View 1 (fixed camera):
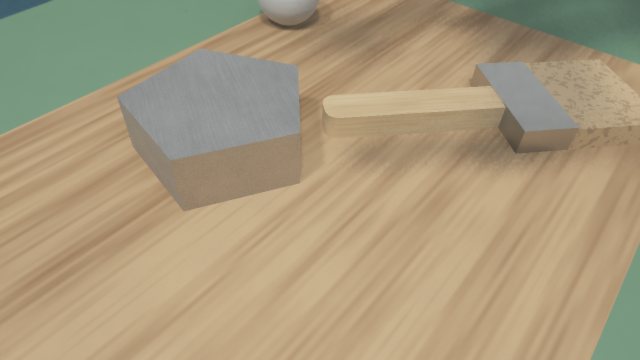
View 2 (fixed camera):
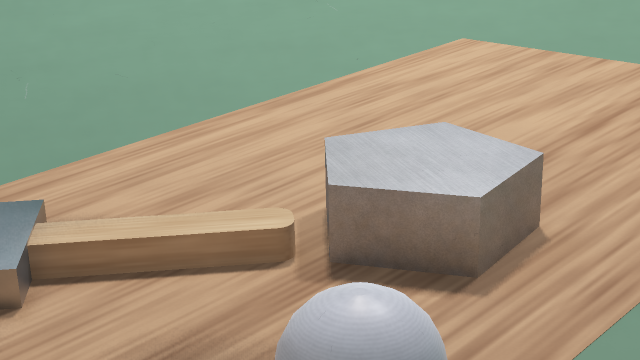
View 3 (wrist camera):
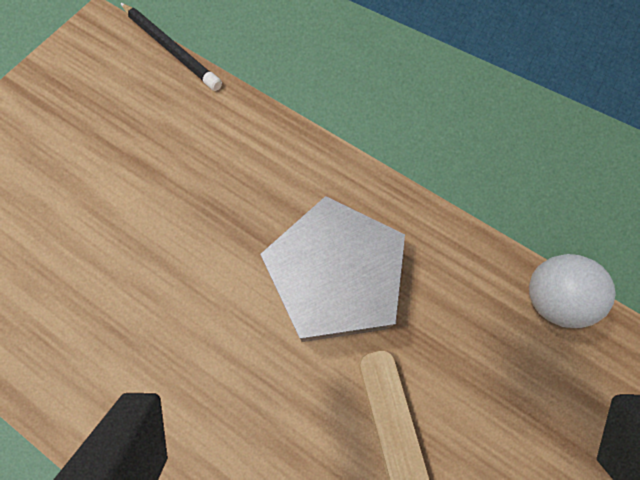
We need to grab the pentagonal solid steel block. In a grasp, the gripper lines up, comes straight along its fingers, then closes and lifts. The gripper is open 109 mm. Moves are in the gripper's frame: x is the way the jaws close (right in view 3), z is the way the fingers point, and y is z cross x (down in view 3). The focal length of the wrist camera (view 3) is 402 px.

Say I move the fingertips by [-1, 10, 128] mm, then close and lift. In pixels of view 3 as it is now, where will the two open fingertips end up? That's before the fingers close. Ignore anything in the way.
[246, 275] and [441, 276]

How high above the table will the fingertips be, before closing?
12 mm

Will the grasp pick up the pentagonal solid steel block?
Yes

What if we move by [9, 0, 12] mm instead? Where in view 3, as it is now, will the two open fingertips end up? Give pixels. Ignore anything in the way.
[212, 398] and [606, 399]
